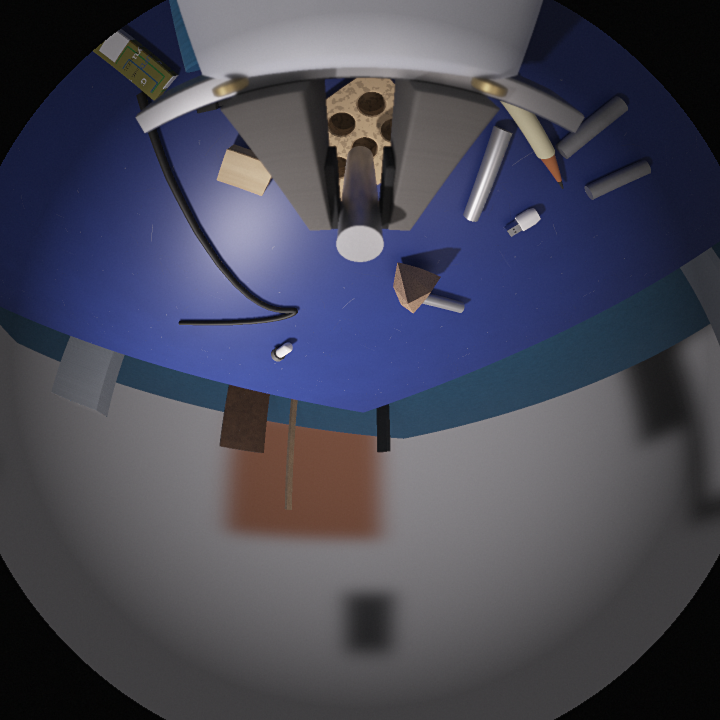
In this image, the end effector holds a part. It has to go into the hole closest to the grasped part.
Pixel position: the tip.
(360, 157)
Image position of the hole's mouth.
(365, 148)
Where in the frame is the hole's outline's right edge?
(378, 148)
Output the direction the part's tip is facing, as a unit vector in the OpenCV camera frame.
[0.00, -0.90, 0.44]
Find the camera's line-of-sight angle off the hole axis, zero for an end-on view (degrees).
16.5
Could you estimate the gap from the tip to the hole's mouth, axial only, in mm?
19.9
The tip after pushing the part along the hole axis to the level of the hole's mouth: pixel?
(360, 146)
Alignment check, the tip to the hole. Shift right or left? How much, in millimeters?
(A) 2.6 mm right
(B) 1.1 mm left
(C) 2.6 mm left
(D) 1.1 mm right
A
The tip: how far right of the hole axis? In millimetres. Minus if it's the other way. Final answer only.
-2.6
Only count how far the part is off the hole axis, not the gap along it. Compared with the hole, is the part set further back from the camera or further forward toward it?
Further forward
